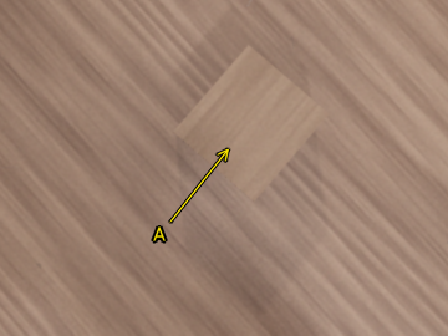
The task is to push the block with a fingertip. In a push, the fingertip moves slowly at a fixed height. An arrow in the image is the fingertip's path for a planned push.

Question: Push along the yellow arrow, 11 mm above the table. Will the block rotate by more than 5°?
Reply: No
